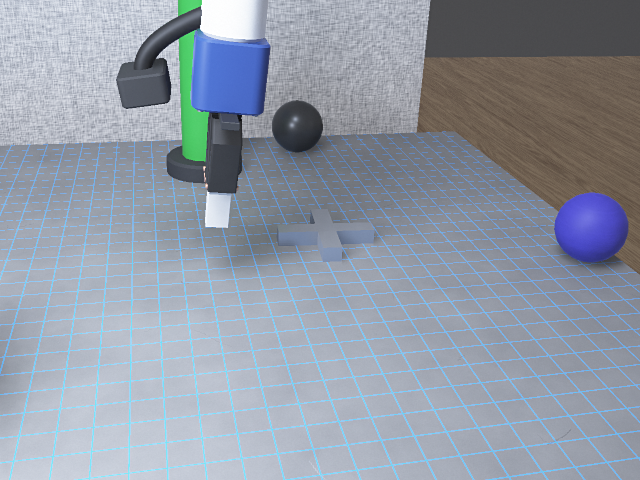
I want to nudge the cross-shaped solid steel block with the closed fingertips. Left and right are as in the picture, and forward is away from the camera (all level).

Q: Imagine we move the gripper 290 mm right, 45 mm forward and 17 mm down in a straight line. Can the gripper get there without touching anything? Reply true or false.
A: true
